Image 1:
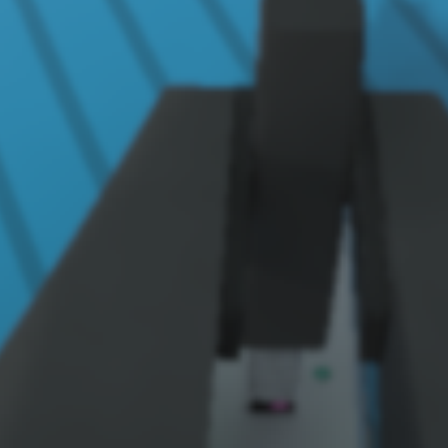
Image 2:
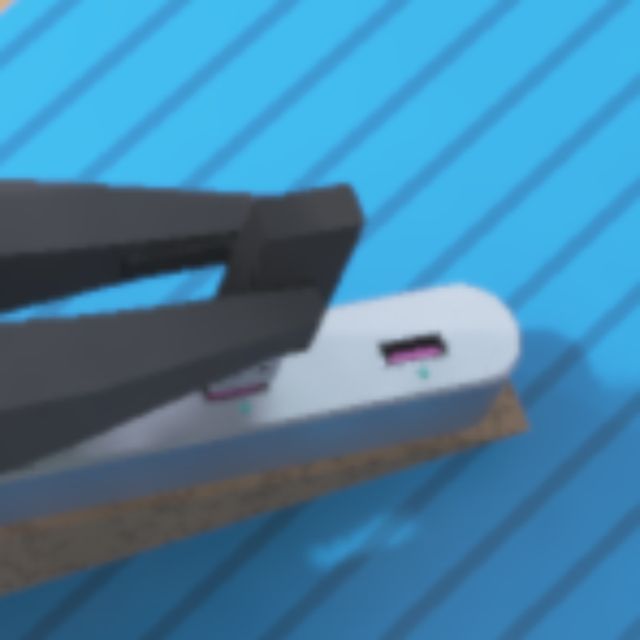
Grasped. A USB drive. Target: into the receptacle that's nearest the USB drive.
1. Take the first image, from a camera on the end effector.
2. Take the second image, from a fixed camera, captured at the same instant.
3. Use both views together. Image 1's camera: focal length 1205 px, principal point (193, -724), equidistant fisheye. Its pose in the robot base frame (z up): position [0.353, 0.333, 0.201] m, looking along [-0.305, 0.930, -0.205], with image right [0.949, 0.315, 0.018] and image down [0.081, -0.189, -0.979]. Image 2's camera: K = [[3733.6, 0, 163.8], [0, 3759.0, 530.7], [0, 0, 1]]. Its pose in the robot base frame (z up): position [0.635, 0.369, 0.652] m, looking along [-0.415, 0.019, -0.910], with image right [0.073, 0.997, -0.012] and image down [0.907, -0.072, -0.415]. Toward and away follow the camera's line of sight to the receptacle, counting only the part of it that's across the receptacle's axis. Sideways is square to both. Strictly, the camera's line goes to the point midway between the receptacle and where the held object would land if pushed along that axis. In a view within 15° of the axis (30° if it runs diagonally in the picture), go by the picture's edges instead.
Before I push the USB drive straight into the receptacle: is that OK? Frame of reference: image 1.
Yes. It's lined up and straight, so guide it straight in.
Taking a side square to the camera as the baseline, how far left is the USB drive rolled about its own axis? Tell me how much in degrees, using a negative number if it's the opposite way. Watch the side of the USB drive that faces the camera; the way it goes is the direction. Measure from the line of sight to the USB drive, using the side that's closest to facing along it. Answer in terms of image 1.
-4
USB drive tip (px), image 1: (274, 361)
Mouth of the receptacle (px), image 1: (272, 373)
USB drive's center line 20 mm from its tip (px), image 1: (288, 239)
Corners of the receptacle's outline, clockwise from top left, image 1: (251, 334), (295, 335), (295, 414), (248, 413)
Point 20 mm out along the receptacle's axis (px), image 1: (286, 255)
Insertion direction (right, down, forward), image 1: [-0.03, 1.00, -0.02]
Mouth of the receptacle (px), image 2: (235, 383)
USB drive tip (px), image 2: (238, 376)
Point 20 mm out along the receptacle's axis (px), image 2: (261, 323)
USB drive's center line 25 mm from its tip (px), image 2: (271, 301)
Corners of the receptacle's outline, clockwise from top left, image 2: (198, 378), (263, 365), (272, 389), (207, 401)
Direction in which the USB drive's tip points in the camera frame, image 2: [-0.20, 0.47, 0.86]
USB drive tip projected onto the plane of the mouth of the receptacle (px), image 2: (235, 383)
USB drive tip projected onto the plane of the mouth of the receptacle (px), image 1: (272, 373)
